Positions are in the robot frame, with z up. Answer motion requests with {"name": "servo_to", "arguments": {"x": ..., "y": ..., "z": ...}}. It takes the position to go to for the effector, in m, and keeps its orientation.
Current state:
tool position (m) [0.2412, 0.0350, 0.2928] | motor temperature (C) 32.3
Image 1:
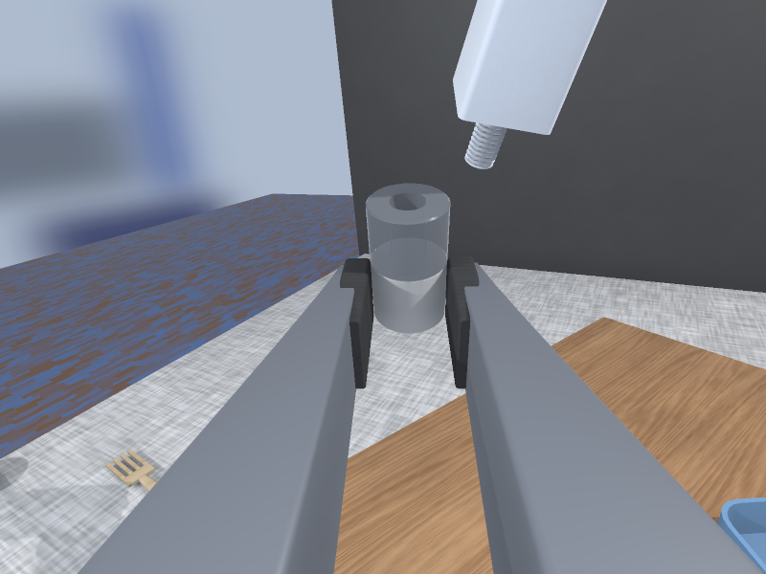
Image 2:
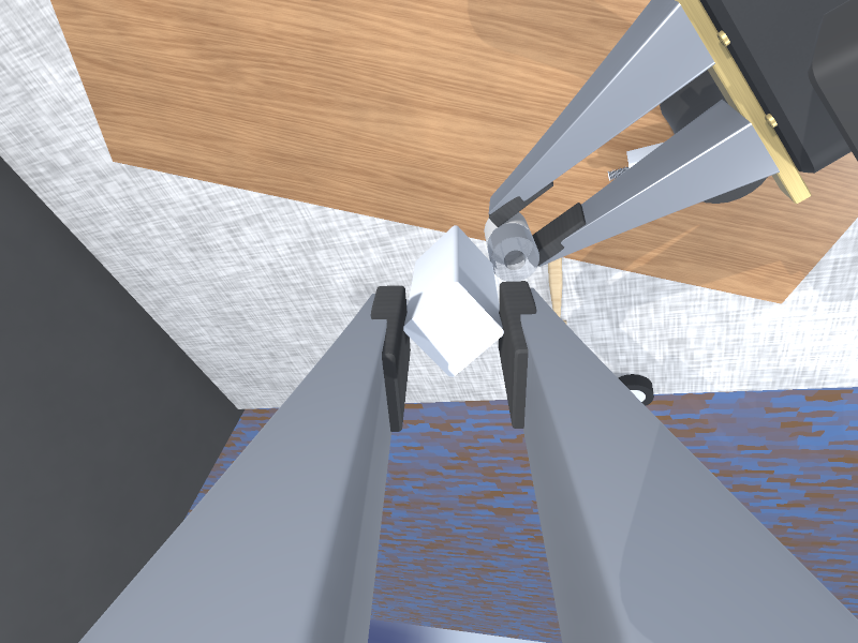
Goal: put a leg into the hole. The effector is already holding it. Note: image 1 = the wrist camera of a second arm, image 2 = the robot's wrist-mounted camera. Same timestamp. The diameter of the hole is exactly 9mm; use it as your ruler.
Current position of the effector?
[0.2412, 0.0350, 0.2928]
